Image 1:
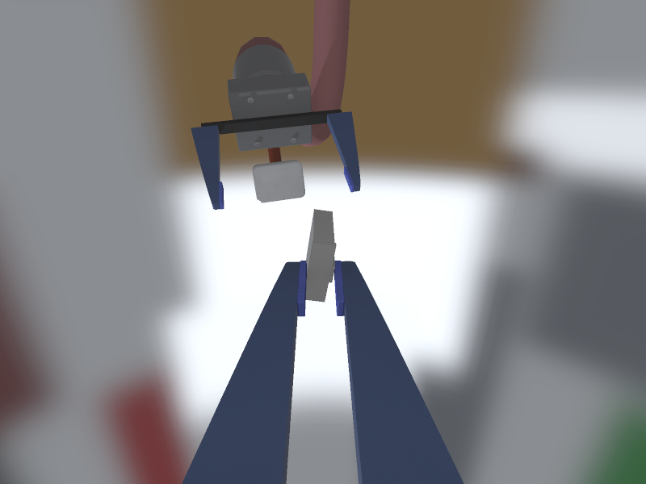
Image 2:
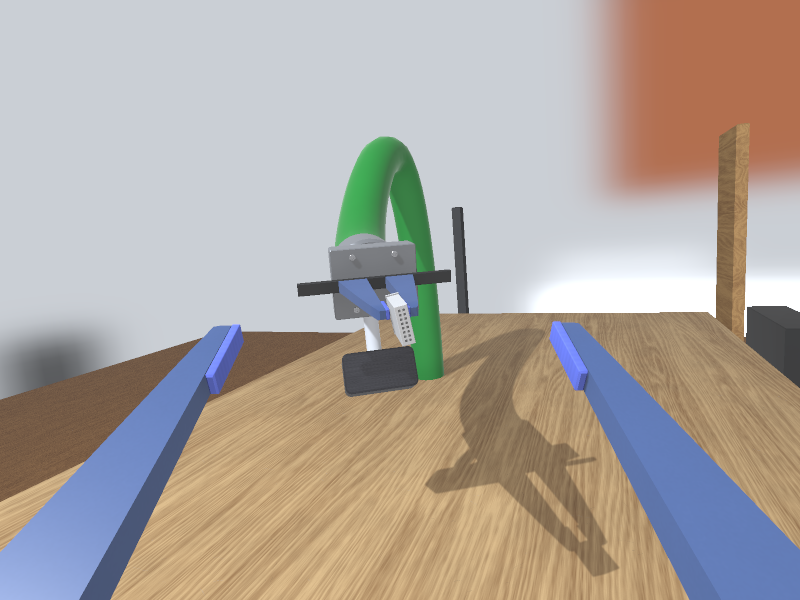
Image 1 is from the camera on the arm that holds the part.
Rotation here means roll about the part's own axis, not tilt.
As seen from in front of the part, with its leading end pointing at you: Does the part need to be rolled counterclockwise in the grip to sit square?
No
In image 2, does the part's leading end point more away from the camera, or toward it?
Toward
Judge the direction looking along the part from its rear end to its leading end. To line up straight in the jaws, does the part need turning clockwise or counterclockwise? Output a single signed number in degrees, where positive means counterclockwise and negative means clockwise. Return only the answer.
9
